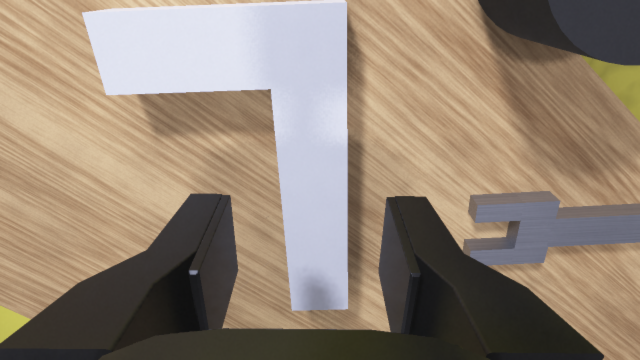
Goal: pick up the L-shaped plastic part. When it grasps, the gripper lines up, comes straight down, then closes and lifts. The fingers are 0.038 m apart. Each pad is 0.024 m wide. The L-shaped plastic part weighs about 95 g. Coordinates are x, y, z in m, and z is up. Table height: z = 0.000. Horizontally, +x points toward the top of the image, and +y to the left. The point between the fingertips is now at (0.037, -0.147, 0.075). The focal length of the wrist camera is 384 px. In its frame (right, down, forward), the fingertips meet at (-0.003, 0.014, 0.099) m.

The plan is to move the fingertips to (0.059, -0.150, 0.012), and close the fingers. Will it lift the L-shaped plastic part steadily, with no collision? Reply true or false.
false
